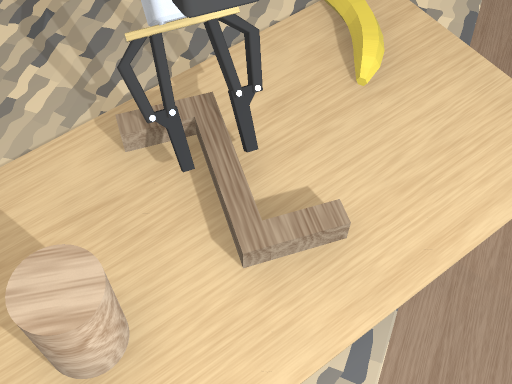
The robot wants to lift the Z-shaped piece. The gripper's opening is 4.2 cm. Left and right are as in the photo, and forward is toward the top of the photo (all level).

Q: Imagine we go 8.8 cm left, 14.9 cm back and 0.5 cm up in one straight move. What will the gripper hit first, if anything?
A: The Z-shaped piece
